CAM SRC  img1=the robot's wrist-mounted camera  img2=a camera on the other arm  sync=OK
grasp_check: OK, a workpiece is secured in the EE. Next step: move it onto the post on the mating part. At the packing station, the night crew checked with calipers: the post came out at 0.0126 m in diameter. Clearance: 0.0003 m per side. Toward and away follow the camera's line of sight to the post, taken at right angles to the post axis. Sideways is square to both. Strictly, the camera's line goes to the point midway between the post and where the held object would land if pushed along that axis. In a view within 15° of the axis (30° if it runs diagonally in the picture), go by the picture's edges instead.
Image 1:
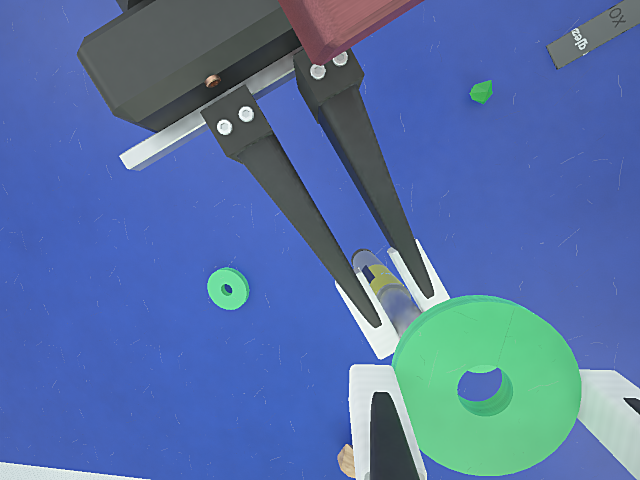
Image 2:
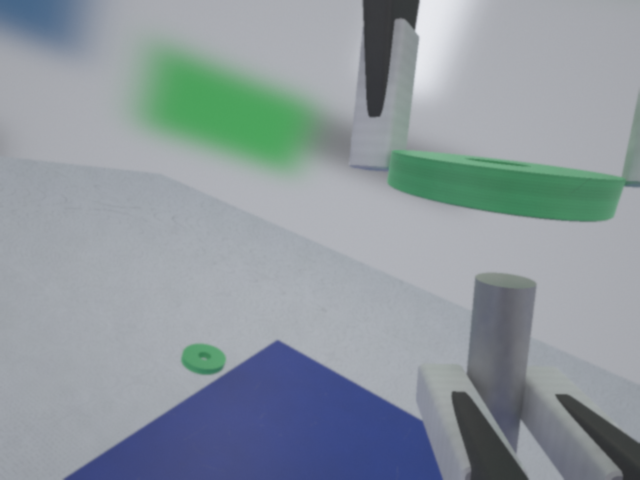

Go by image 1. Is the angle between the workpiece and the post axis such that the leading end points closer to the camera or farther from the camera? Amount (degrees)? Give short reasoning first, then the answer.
If it were straight, the workpiece would be seen about 35° from end-on
It's seen about 29° from end-on
Its rear end leans 35 - 29 = 6° closer to the camera, so its leading end points farther from the camera
So: farther, 6 degrees

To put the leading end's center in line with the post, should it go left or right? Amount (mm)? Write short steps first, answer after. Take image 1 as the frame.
Leading end at (476, 377), post at (434, 356)
Gap along the axis ≈ 19.0 mm
Pushed straight on, it lands at (449, 347)
Its miss has a component of 17.0 px right
Scale that way ≈ 3.2 px/mm
Offset = 17.0 / 3.2 = 5.3 mm
So: left, 5.3 mm

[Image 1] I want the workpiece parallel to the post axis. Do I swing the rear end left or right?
right
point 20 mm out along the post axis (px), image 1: (459, 389)
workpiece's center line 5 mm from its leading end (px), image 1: (482, 386)
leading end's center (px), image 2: (489, 195)
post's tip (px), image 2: (505, 279)
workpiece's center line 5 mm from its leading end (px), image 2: (494, 172)
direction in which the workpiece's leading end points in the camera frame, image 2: [-0.10, 0.95, 0.29]
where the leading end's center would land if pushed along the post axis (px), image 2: (481, 279)

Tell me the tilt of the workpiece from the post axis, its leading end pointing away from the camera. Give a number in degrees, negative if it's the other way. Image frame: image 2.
4

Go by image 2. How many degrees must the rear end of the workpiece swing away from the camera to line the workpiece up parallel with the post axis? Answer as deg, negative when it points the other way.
4
